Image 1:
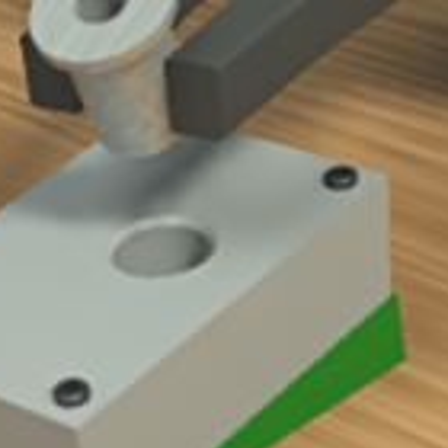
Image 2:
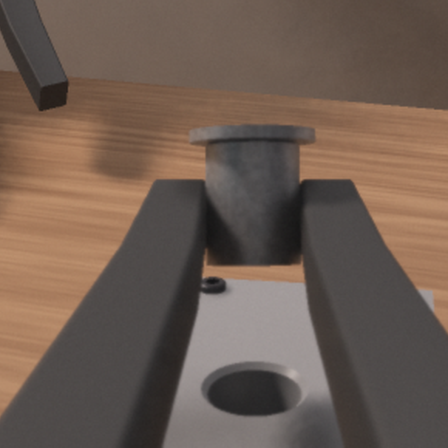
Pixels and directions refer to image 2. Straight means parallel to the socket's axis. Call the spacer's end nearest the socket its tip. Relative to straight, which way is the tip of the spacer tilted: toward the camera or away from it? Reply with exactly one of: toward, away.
toward

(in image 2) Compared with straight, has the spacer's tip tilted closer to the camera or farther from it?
Closer to the camera.
